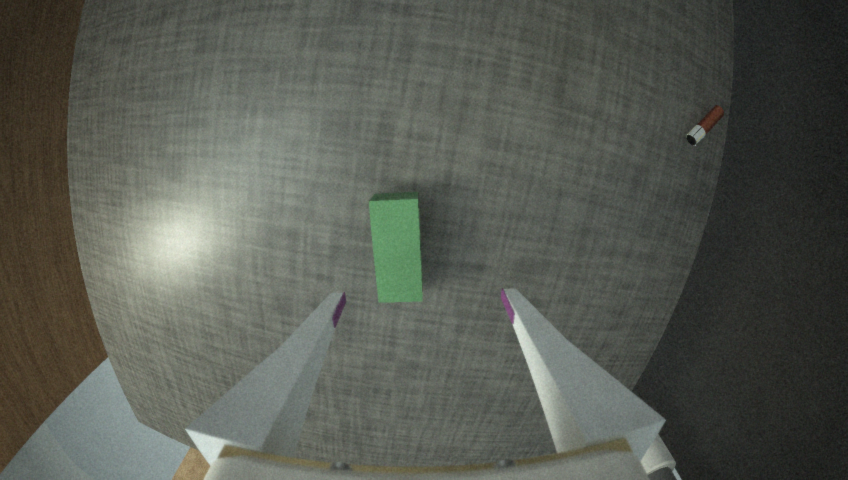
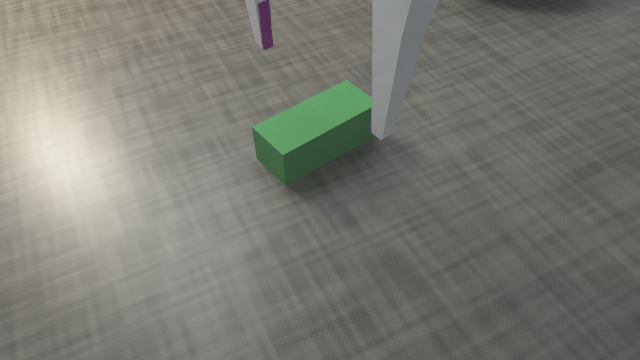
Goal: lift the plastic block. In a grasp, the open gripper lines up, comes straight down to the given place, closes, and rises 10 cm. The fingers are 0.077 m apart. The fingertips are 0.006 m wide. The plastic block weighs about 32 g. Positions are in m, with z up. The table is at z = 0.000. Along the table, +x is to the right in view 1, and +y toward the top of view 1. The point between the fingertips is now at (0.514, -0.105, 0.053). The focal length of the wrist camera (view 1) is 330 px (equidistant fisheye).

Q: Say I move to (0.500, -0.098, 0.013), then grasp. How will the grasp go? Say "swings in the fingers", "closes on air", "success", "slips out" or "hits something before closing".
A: success
